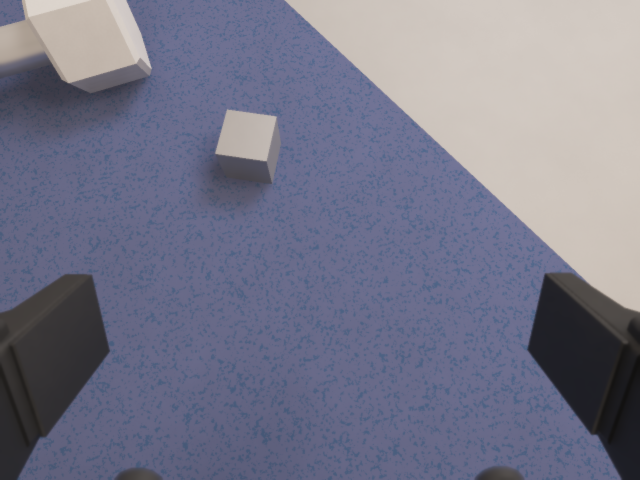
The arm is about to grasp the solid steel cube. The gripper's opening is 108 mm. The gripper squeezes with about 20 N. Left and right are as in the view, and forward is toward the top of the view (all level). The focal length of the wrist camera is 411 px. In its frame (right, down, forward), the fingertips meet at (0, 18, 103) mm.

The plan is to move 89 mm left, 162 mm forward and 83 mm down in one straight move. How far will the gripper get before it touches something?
About 180 mm

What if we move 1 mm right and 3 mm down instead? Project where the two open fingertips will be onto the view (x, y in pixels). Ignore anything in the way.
(112, 315) and (534, 314)

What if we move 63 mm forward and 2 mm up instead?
(133, 94) and (504, 94)
